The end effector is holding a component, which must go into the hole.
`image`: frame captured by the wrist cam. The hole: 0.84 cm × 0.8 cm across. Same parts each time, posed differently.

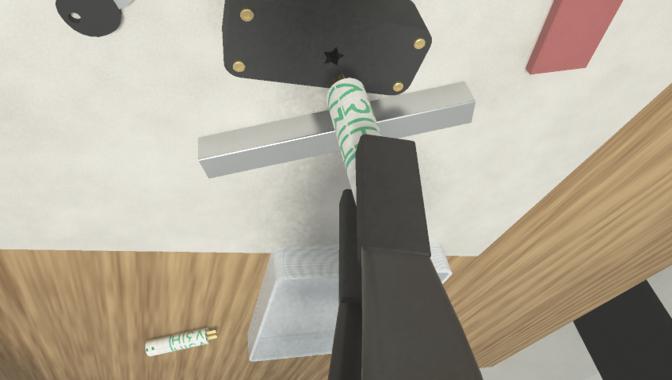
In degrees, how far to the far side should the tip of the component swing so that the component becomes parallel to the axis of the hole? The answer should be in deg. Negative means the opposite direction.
2
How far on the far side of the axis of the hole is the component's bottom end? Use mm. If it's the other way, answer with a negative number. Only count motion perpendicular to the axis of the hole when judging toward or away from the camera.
0.2
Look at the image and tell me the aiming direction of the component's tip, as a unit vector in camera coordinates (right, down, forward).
[-0.21, -0.80, 0.56]

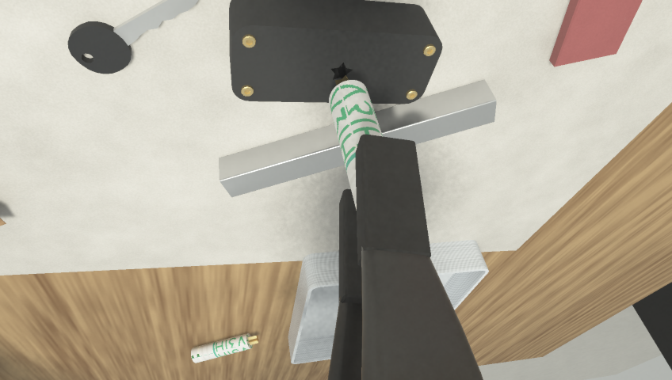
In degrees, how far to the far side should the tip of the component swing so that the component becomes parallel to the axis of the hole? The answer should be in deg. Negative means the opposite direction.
0
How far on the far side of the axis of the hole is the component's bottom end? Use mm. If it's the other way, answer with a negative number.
-0.1
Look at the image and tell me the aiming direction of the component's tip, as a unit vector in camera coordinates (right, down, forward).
[-0.18, -0.79, 0.59]

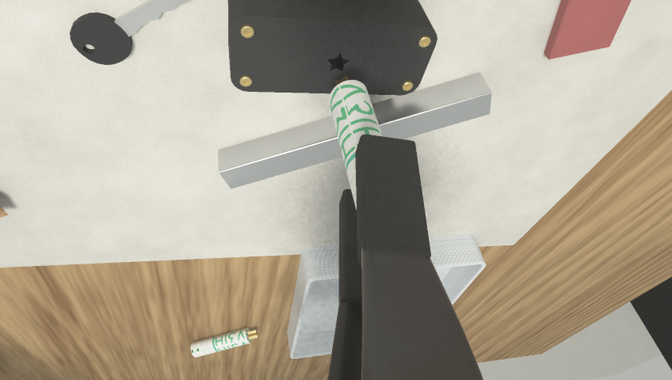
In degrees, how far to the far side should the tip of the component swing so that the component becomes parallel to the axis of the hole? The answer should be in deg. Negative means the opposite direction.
0
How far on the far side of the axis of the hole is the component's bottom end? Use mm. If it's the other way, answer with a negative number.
0.0
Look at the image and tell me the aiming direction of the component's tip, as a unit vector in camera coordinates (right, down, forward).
[-0.18, -0.79, 0.59]

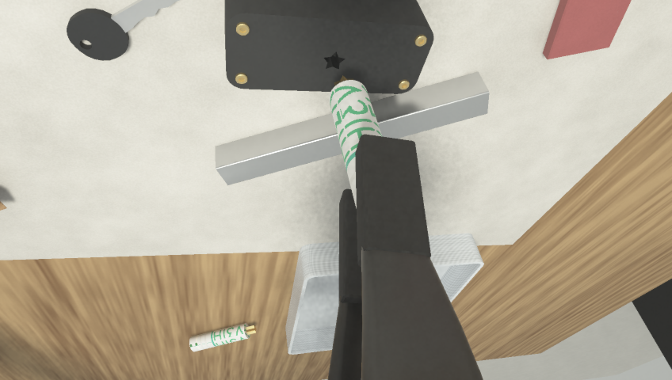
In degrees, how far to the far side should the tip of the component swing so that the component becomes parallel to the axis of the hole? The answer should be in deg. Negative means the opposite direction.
0
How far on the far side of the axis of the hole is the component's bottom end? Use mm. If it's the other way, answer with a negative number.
0.7
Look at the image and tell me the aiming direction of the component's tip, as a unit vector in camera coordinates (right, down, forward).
[-0.18, -0.79, 0.59]

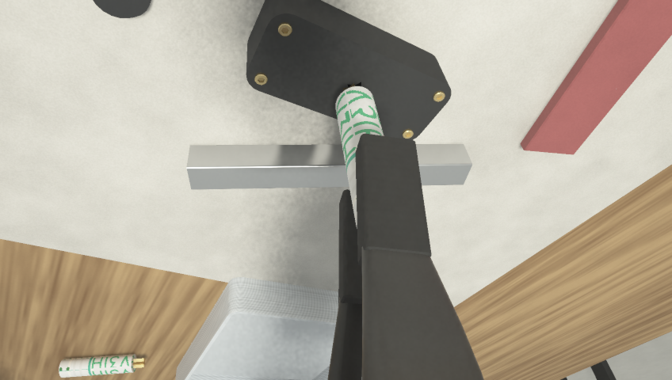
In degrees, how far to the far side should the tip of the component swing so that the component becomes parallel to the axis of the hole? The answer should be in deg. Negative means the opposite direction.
0
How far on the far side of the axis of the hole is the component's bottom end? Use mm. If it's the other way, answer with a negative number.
-1.9
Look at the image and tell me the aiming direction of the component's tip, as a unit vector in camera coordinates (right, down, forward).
[-0.11, -0.75, 0.66]

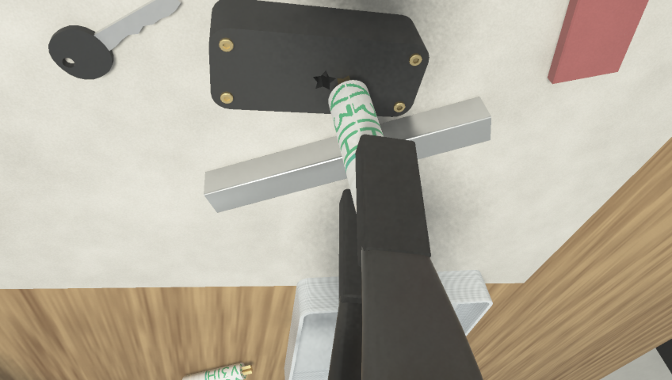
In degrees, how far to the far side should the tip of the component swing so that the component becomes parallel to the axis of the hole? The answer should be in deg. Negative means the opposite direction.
5
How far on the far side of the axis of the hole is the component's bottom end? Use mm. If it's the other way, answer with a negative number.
2.6
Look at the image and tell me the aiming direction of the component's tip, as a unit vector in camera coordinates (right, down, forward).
[-0.18, -0.79, 0.59]

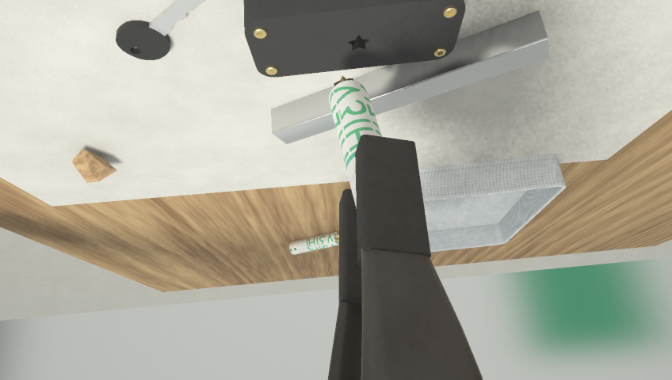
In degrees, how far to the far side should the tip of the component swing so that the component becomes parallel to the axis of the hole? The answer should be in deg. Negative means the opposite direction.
-14
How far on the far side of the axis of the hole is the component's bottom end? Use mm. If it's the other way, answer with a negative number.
3.0
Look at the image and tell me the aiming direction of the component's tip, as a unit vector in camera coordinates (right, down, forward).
[-0.18, -0.79, 0.59]

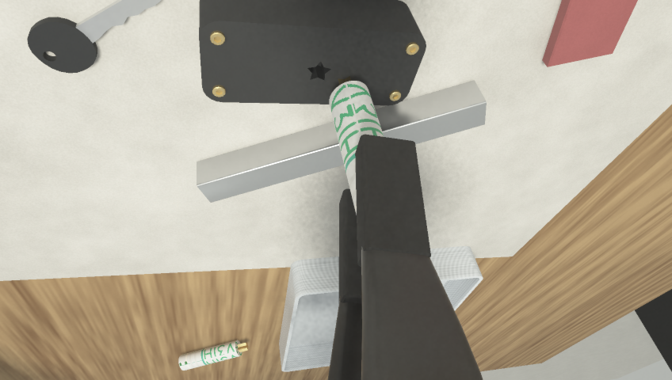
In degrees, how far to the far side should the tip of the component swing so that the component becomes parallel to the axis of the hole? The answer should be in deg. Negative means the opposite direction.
0
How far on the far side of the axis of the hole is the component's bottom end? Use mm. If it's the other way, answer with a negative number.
8.1
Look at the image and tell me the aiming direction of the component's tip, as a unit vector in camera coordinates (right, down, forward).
[-0.17, -0.79, 0.59]
